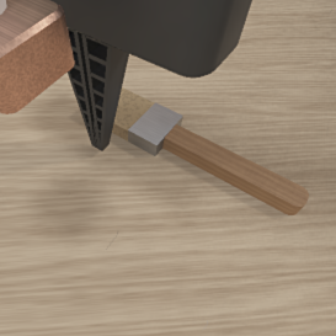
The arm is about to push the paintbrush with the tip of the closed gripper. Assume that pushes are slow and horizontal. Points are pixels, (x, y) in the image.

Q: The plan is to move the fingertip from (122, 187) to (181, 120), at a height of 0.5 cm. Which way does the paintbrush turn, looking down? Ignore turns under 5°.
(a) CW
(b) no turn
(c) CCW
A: a
